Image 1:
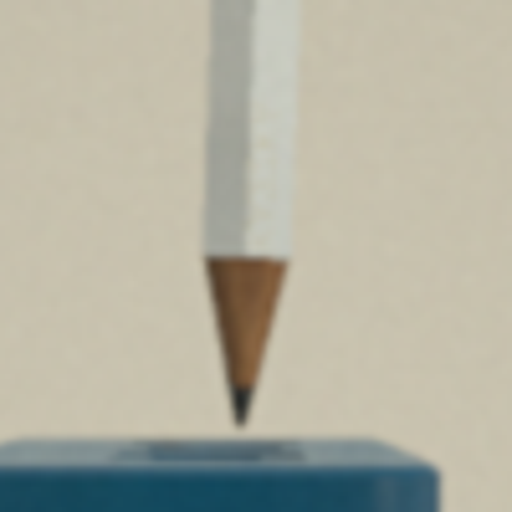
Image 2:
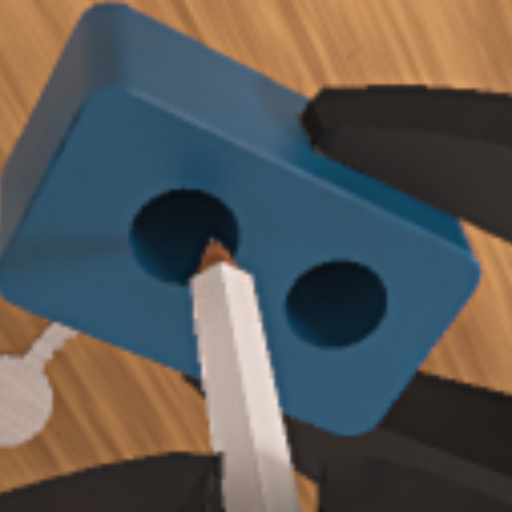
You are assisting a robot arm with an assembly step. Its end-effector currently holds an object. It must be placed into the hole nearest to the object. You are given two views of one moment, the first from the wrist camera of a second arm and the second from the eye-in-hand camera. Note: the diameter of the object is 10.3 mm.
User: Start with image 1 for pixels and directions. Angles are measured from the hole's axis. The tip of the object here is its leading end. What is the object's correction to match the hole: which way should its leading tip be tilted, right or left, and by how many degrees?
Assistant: Right, 2.1 degrees
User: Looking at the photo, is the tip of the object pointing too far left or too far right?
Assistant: It's pointing too far left.
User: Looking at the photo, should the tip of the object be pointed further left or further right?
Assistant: It should be pointed further right.
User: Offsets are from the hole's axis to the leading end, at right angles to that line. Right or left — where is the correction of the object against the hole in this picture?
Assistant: Left
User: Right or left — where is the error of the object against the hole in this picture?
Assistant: Right
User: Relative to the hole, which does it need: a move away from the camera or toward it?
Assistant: away
